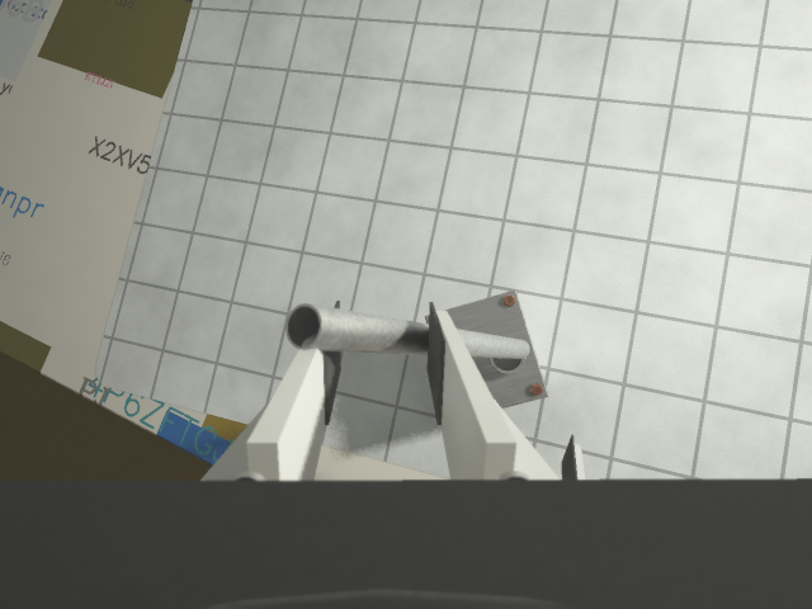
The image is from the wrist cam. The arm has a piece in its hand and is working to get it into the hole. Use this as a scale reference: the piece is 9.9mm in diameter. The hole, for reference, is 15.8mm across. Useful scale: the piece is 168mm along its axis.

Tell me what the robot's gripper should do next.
Swing the piece's upper end 18 degrees right, pivoting on its tip. Shift the piece 6.5 mm left and 3.2 mm down in the image. Then guide it straight in.
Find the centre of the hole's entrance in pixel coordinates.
[507, 356]
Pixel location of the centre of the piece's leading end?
[520, 349]
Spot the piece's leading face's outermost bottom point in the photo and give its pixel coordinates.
[520, 359]
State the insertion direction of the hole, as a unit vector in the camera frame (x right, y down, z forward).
[0.19, 0.13, 0.97]
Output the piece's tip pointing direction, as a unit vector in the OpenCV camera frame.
[0.48, 0.11, 0.87]
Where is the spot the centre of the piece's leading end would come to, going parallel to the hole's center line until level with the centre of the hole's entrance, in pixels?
[519, 350]
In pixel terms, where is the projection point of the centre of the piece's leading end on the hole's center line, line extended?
[507, 355]
